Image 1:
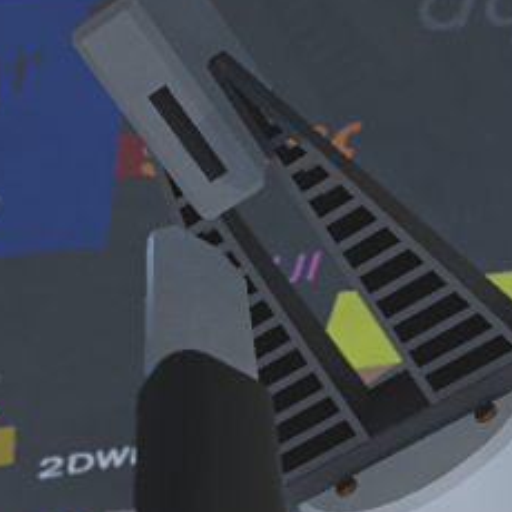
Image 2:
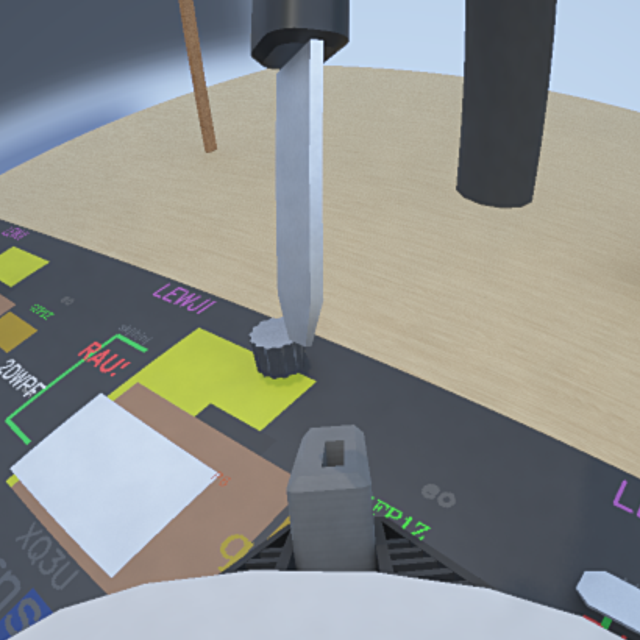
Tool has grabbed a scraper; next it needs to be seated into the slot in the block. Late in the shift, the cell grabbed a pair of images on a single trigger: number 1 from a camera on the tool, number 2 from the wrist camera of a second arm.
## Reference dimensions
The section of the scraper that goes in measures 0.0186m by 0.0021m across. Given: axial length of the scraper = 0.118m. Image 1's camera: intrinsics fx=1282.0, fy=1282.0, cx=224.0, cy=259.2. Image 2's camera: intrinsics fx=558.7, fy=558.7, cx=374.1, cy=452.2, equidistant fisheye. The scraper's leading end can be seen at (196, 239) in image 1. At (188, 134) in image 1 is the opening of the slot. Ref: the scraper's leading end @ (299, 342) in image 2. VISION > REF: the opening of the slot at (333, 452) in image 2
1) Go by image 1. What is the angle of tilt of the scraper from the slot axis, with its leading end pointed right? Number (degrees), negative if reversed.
-7
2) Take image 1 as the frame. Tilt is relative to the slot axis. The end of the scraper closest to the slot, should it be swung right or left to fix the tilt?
It should be swung right.
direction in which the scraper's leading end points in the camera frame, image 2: [0.00, 0.94, 0.35]
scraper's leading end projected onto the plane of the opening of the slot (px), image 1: (206, 192)
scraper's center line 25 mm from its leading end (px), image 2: (297, 198)
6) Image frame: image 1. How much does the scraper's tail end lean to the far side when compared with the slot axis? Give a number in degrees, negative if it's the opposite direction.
1
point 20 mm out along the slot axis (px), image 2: (325, 353)
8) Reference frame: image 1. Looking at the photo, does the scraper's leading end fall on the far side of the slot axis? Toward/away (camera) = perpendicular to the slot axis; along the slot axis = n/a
yes
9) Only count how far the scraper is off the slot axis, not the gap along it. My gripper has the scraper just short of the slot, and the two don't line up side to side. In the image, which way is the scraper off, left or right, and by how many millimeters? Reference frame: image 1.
Right, 6 mm
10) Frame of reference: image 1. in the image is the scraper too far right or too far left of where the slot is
too far right
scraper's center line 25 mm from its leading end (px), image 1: (199, 308)
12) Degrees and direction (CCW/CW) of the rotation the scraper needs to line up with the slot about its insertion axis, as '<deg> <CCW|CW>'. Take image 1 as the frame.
23 CW
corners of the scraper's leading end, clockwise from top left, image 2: (288, 339), (294, 338), (311, 346), (305, 346)
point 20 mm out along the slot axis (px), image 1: (177, 170)
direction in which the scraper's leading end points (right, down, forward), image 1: [-0.04, -0.45, 0.89]
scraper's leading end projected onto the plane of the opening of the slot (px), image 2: (311, 470)
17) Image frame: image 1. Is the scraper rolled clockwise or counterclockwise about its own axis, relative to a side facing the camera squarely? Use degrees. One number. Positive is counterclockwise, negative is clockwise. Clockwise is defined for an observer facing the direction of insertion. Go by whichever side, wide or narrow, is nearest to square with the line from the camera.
-35
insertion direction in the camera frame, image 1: [0.07, -0.41, 0.91]
